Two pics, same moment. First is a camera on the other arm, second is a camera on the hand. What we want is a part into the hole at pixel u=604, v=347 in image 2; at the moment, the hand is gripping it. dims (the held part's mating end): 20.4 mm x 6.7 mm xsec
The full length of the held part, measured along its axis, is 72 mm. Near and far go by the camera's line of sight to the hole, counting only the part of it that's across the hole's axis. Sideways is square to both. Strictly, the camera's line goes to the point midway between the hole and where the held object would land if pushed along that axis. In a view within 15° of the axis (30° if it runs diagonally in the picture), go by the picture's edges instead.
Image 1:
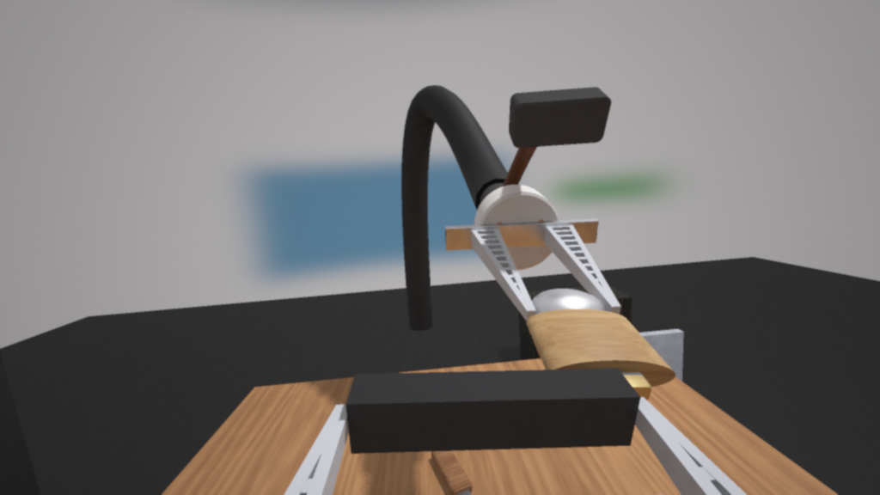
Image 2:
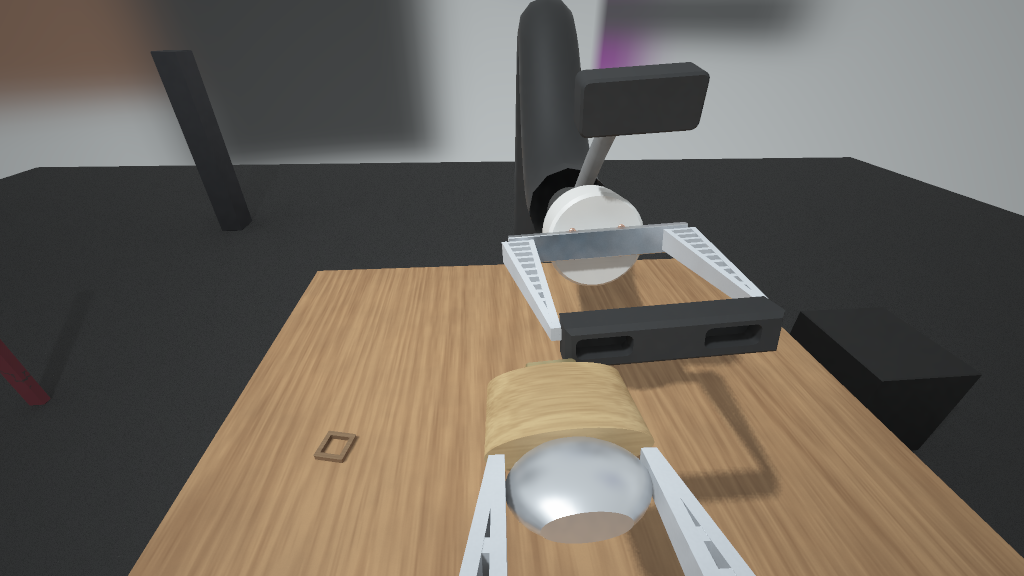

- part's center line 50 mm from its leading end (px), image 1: [574, 318]
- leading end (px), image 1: [624, 394]
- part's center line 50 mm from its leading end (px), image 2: [571, 459]
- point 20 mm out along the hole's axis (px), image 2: [619, 377]
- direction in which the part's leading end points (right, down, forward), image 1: [0.02, 0.36, -0.93]
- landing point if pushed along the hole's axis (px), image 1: [627, 397]
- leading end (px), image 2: [550, 367]
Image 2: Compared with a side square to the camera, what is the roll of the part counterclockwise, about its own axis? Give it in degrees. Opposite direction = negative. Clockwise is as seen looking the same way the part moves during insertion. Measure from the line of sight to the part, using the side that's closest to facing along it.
-8
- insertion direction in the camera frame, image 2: [-0.06, -0.39, 0.92]
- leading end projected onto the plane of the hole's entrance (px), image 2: [549, 364]
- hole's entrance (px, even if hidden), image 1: [567, 386]
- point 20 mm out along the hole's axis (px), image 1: [549, 352]
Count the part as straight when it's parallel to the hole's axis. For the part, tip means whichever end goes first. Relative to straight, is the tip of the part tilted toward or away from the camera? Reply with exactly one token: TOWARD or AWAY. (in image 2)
AWAY
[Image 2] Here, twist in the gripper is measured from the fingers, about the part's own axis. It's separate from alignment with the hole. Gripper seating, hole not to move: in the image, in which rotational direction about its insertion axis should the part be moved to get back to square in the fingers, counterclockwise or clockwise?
Clockwise
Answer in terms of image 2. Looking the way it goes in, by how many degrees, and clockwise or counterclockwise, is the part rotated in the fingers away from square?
It's rotated 4° counterclockwise away from square.
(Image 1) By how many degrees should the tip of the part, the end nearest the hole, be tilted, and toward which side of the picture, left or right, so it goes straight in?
3° to the right
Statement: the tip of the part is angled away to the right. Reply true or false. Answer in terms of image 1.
false
